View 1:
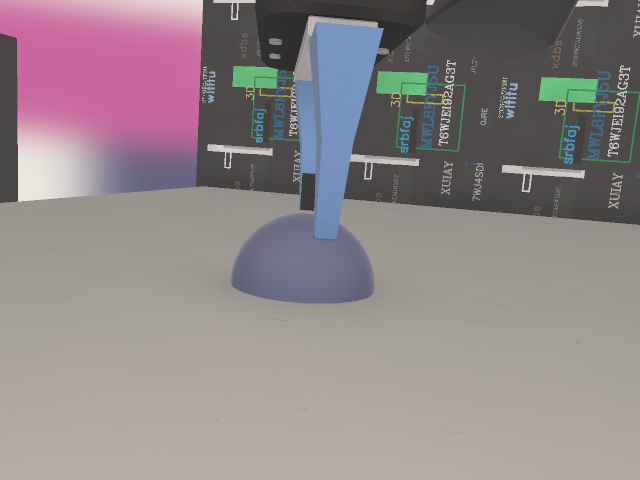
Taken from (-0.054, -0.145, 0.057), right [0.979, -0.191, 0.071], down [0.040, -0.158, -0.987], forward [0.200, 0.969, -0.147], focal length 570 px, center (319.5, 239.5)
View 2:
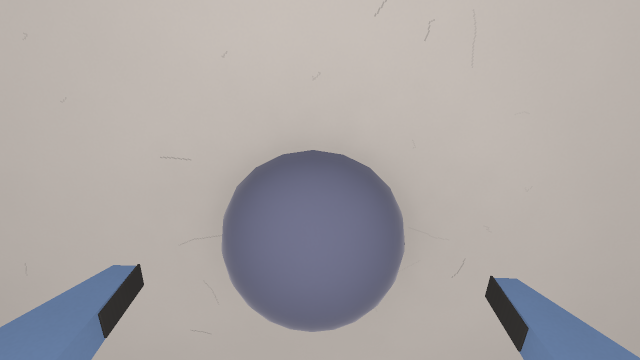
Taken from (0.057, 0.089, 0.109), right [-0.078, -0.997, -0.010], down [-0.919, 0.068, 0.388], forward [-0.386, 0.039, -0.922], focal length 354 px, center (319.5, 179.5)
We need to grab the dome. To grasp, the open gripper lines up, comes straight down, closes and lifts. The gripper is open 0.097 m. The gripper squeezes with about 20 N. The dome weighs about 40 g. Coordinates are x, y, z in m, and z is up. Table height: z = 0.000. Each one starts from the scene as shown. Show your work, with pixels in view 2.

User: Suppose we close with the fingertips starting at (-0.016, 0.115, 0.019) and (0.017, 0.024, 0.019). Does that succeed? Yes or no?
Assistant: Open fingertips: (259, 287) and (575, 169)
Their height above the table: 0.019 m
Way in: a finger hits the dome at (251, 296).
Answer: No

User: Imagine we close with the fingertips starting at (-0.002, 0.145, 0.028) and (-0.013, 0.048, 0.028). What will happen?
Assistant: Open fingertips: (142, 274) and (487, 285)
Their height above the table: 0.028 m
Way in: clear.
The fingers overlap it by 0.003 m from their tips.
They meet a corner or a slope.
That's too steep for friction to hold.
Answer: It slips out of the fingers as they lift.
